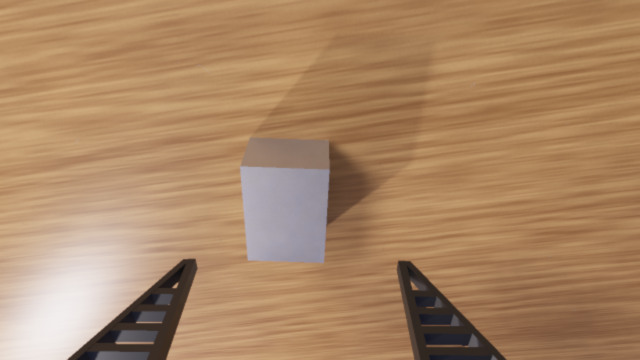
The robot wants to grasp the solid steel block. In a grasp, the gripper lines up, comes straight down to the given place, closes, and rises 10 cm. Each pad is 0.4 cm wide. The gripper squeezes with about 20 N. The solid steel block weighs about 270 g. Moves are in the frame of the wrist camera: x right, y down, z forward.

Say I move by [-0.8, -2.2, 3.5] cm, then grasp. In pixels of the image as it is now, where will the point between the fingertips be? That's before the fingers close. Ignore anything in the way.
[283, 196]

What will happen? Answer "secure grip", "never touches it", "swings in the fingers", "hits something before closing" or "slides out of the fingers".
secure grip

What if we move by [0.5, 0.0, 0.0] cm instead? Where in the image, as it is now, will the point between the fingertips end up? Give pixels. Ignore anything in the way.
[311, 264]

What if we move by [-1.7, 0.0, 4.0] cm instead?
[264, 245]

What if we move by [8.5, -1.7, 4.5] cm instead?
[490, 205]

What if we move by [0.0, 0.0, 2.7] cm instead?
[300, 250]

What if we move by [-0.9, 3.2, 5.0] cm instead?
[282, 310]

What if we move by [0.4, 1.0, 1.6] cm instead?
[310, 283]

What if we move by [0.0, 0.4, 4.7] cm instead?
[302, 250]
